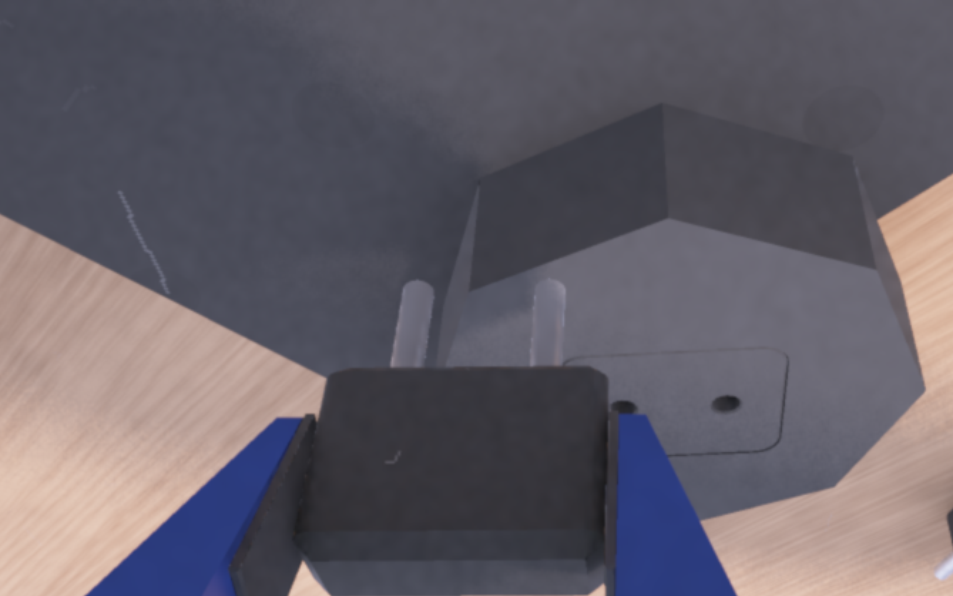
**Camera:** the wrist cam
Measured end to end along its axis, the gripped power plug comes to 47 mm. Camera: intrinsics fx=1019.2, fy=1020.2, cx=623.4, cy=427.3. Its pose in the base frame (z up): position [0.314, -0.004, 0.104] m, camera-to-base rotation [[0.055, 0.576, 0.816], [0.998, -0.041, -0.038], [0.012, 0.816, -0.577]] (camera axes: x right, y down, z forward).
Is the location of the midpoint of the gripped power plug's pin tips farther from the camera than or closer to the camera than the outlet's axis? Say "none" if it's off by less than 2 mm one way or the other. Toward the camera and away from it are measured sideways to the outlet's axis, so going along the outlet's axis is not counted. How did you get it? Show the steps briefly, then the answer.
Tip at [484, 287], outlet at [674, 407]
Gap along the axis ≈ 8.5 mm
Pushed straight in, it lands at [488, 245]
Its miss has a component of 158.0 px closer to the camera
Scale that way ≈ 3.92 px/mm
Offset = 158.0 / 3.92 = 40.3 mm
So: Closer
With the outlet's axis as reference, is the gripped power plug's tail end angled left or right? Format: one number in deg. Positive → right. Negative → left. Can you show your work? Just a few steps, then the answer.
Tip at [484, 287]
30 mm back along its center line: [466, 461]
If it were straight, that would be at [469, 460]
The difference has a component of 2.8 px left
At about 7.85 px/mm, that's 2.8 / 7.85 = 0.4 mm
Its tail end leans asin(0.4 / 30) = 1° that way, so its tip points right
So: -1
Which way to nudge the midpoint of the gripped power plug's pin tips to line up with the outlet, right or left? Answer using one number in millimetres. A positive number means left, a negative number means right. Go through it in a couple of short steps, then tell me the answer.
Tip at [484, 287], outlet at [674, 407]
Gap along the axis ≈ 8.5 mm
Pushed straight in, it lands at [488, 245]
Its miss has a component of 185.3 px left
Scale that way ≈ 6.02 px/mm
Offset = 185.3 / 6.02 = 30.8 mm
So: -30.8
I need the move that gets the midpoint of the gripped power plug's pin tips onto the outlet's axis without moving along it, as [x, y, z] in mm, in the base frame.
[42.8, 27.2, 0.0]
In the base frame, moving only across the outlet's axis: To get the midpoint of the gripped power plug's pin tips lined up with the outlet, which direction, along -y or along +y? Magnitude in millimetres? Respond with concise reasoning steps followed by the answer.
Move right ≈ 30.8 mm, along [0.09, 1.00, 0.00]
Move farther from the camera ≈ 40.3 mm, along [1.00, -0.09, 0.00]
y: 30.8 × 1.0 + 40.3 × -0.09 = 27.2 mm
So: +y, 27.2 mm
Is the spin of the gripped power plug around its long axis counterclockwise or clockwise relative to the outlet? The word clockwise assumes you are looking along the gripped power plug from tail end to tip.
Clockwise
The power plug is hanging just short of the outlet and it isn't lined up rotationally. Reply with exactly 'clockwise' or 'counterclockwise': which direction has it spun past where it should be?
clockwise
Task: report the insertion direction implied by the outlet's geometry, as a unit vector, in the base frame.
[0.00, 0.00, -1.00]
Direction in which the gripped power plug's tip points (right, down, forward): [0.00, -0.82, 0.57]
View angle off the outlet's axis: 54°
